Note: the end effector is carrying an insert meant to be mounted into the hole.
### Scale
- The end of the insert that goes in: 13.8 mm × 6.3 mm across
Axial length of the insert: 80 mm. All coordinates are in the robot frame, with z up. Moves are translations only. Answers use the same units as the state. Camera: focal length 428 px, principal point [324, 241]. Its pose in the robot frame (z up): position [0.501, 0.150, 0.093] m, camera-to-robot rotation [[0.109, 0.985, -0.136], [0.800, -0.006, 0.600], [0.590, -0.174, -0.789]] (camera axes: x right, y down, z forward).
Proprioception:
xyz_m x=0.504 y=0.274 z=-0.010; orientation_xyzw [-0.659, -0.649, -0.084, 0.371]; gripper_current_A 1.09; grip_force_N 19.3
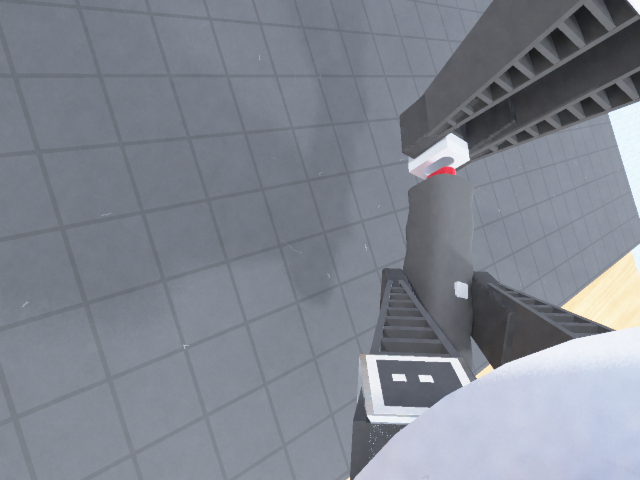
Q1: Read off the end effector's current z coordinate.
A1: -0.010
